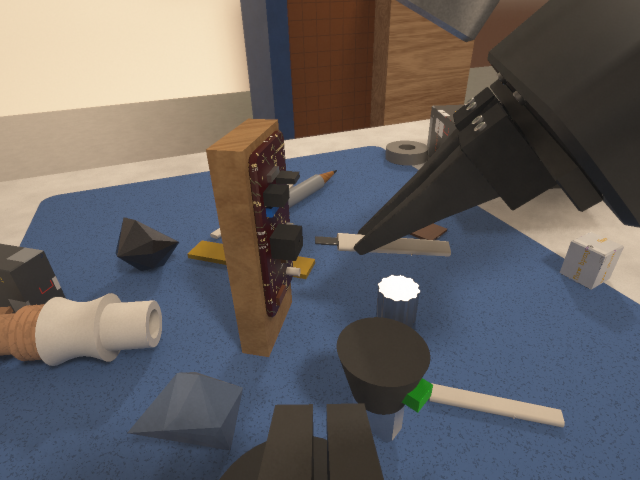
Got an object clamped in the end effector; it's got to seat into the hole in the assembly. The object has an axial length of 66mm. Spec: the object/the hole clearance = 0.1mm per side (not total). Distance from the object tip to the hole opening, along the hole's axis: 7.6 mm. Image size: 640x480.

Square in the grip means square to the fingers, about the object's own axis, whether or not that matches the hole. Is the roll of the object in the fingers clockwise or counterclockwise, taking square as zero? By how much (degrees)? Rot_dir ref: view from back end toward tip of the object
Hard to tell from this view: probably between 7.0° counterclockwise and 63.0° counterclockwise. A closer look or another angle would help.
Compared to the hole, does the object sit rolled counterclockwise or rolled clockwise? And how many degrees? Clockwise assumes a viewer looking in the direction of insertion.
Hard to tell from this view: somewhere between 6.0° clockwise and 49.0° counterclockwise. I'd look again from closer, or from another side.
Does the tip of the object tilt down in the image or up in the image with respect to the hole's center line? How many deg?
Down, 1.9°
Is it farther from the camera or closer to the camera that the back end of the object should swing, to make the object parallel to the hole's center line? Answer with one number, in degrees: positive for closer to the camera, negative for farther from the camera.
20.6
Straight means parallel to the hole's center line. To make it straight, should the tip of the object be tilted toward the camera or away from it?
The tip should be tilted 20.6° away from the camera.
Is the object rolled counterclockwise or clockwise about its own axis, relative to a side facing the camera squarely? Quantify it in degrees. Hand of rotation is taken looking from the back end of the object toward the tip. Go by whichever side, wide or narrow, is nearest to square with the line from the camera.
Hard to tell from this view: somewhere between 82.0° clockwise and 26.0° clockwise. A closer look or another angle would help.
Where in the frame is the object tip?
(315, 240)
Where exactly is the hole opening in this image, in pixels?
(299, 243)
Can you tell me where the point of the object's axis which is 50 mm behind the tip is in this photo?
(417, 246)
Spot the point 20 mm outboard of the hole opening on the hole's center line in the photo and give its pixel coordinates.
(341, 247)
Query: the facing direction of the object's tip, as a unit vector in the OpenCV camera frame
[-0.98, -0.06, -0.16]
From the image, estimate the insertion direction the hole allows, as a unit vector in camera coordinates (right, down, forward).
[-0.98, -0.09, 0.19]
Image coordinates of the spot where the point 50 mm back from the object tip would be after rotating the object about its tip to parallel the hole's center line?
(426, 250)
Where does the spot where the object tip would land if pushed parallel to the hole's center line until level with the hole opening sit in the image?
(299, 238)
